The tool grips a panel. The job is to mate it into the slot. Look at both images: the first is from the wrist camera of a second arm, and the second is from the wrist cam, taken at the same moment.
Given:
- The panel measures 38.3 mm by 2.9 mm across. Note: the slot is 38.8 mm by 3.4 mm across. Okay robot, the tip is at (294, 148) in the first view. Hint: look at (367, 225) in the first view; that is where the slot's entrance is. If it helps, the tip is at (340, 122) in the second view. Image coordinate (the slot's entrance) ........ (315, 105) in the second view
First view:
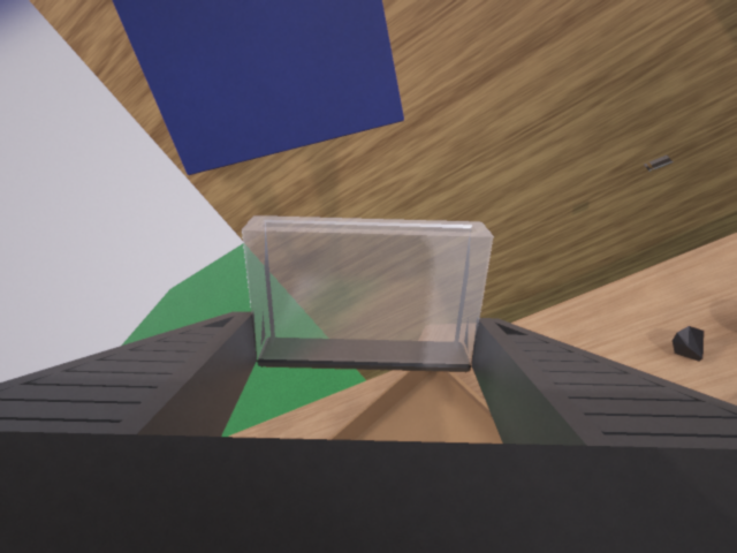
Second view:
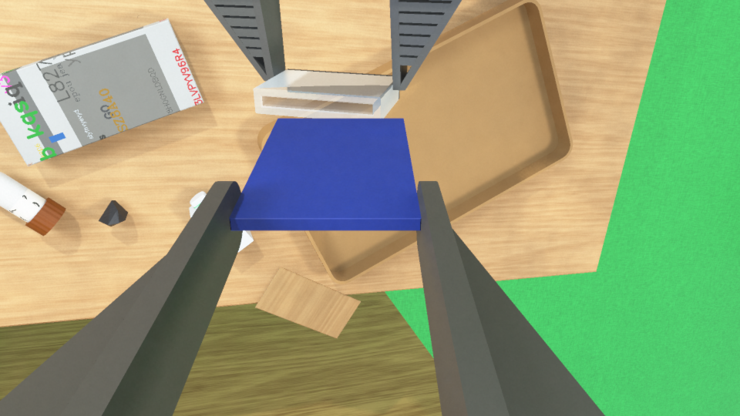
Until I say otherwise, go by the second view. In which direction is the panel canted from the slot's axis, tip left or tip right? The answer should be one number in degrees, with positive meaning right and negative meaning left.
-15

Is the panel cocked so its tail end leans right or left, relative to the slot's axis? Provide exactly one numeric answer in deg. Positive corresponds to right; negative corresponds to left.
15

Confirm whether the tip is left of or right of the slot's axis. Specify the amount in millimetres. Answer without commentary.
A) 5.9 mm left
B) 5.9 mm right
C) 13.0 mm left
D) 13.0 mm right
D

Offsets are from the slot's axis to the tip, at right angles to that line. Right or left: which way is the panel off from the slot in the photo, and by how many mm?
Right, 13.0 mm

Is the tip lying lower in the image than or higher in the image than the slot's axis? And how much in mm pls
0.5 mm lower

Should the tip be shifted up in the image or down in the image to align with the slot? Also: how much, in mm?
0.5 mm up

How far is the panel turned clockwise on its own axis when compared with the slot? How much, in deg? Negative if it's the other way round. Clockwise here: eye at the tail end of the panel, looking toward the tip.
0
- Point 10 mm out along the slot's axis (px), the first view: (369, 170)
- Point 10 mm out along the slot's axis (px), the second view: (304, 114)
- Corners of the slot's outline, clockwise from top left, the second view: (261, 96), (372, 104), (372, 114), (262, 106)
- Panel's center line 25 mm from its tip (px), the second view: (336, 151)
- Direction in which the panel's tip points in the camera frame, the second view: [0.00, -0.45, 0.90]
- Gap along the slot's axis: 13.4 mm
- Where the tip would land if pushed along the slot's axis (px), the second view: (353, 110)
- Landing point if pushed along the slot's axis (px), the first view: (298, 223)

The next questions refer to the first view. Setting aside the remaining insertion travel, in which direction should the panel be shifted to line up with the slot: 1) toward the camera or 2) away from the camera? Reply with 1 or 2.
1

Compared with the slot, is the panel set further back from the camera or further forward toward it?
Further back

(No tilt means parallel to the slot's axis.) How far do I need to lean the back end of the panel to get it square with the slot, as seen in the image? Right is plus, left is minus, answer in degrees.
15°

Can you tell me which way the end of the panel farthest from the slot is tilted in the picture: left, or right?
Left
